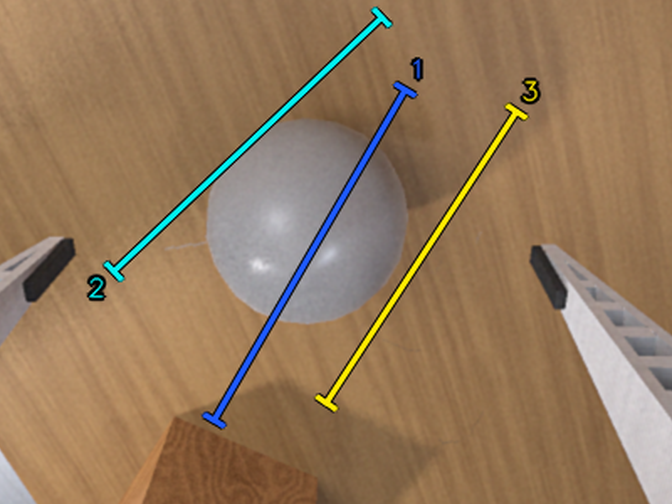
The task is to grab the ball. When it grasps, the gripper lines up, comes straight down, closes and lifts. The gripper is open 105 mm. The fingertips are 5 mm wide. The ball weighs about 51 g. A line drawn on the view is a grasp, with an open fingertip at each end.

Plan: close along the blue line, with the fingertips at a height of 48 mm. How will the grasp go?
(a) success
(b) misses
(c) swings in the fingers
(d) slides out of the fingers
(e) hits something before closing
d
